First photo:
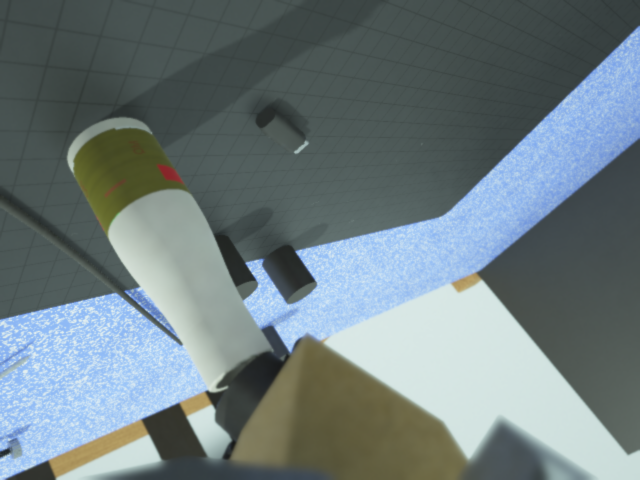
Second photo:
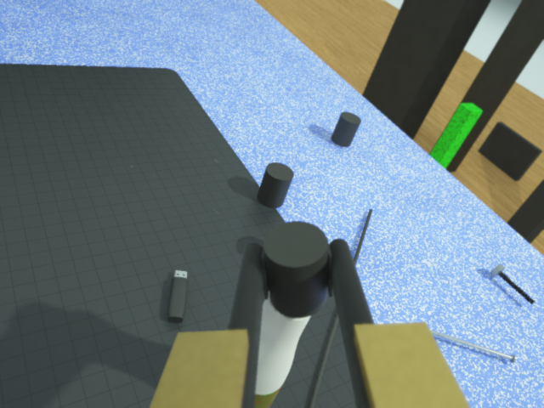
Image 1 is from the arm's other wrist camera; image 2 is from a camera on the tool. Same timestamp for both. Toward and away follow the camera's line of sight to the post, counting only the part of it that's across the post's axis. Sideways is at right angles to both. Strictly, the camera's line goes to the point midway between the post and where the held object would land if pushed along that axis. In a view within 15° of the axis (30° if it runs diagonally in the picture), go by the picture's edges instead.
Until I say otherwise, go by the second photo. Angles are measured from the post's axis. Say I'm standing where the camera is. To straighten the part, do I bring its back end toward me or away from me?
Away

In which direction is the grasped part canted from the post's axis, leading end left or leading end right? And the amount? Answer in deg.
Right, 18°

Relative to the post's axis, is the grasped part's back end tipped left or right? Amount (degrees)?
Left, 18°
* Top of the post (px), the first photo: (242, 371)
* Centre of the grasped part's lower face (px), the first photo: (245, 387)
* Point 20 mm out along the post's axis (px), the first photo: (280, 435)
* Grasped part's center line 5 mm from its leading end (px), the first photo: (258, 398)
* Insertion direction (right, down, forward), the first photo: [-0.55, -0.77, 0.33]
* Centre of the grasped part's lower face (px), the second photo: (298, 294)
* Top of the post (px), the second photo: (291, 299)
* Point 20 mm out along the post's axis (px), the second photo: (306, 268)
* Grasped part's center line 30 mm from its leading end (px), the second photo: (295, 243)
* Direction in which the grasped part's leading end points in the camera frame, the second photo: [0.08, 0.76, 0.65]
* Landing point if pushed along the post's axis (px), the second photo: (295, 300)
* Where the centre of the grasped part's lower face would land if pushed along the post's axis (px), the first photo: (237, 374)

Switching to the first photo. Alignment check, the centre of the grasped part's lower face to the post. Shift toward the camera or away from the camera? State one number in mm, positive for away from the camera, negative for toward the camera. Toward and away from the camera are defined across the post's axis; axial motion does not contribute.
-0.4

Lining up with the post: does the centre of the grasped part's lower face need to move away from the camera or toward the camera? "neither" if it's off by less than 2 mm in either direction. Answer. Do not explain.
neither
